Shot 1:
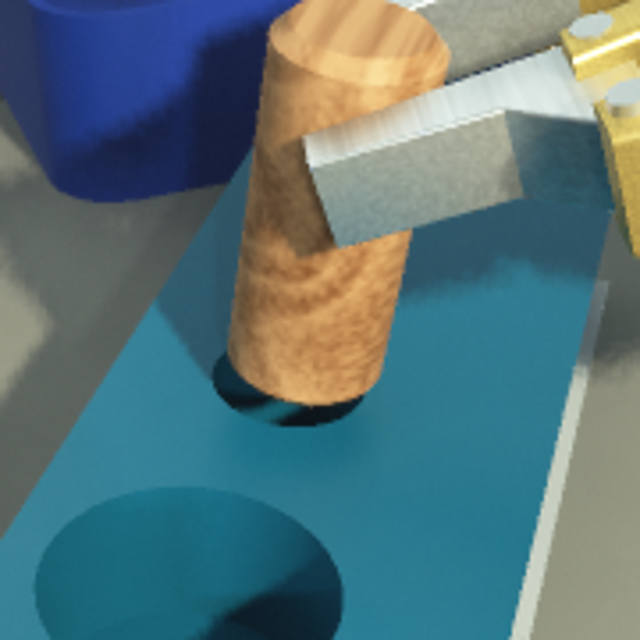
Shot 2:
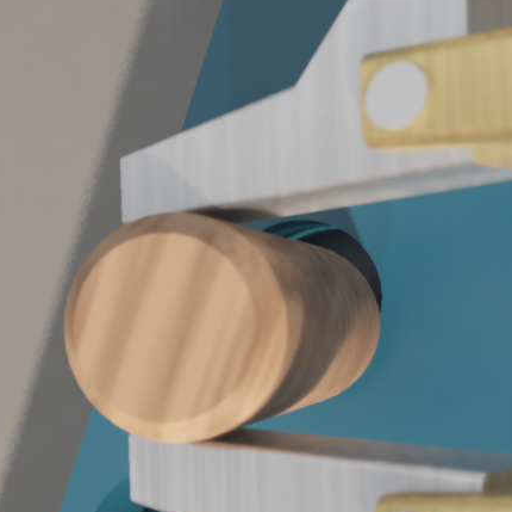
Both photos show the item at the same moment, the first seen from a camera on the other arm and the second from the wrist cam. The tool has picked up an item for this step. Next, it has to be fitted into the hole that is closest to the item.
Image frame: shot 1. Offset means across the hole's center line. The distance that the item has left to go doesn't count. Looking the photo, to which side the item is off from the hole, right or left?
Right

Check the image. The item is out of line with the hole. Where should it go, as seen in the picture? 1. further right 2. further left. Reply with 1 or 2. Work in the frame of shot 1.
2

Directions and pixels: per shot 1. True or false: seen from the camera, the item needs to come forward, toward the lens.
False

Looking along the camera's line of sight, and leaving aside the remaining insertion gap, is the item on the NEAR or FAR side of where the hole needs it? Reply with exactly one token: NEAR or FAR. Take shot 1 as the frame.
NEAR

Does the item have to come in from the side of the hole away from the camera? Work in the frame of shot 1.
No

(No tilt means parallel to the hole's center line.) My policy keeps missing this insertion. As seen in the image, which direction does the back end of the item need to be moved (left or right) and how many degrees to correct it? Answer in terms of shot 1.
Left, 3 degrees

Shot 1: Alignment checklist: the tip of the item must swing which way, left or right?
right
